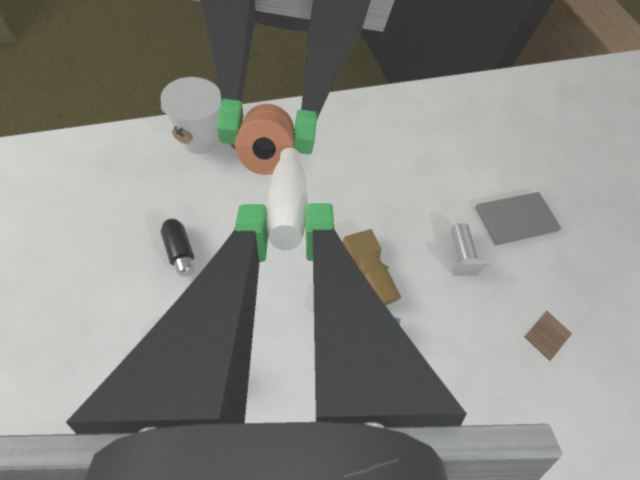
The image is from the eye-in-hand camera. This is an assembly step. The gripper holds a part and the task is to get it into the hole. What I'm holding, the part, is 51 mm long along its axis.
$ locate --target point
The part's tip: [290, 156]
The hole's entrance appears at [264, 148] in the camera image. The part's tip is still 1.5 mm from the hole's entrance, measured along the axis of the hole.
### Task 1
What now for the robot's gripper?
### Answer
Swing the part's tail end 7.2 degrees to the near side, pivoting on its leading end. Shift the part 10.7 mm left and 0.6 mm to the near side. Then guide it straight in.

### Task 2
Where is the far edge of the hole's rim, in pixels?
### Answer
[262, 159]

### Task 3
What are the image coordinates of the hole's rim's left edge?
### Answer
[252, 146]

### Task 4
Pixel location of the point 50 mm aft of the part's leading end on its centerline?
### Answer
[285, 236]

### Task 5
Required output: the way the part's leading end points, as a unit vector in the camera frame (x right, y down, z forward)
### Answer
[-0.02, -0.67, 0.75]

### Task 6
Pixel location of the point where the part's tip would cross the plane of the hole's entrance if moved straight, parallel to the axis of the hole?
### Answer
[290, 154]

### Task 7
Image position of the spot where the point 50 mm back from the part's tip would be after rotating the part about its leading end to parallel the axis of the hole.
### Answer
[284, 219]

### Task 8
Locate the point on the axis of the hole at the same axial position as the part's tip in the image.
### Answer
[263, 150]
